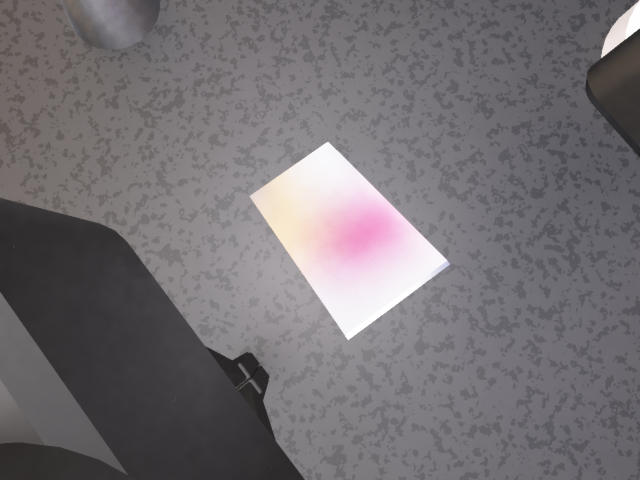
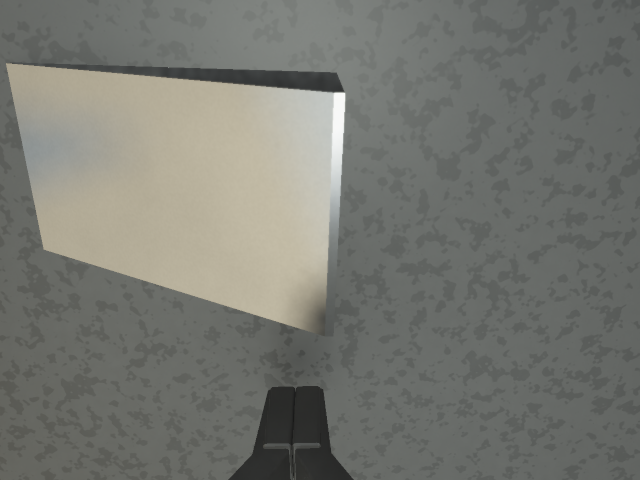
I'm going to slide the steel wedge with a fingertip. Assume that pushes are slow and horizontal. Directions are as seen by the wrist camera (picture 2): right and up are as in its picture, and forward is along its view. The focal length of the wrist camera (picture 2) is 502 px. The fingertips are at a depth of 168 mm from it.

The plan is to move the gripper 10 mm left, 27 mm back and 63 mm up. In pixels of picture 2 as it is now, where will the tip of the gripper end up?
[257, 214]

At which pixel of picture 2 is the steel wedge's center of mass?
[216, 181]

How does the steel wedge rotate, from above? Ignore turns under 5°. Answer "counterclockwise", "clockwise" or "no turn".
counterclockwise
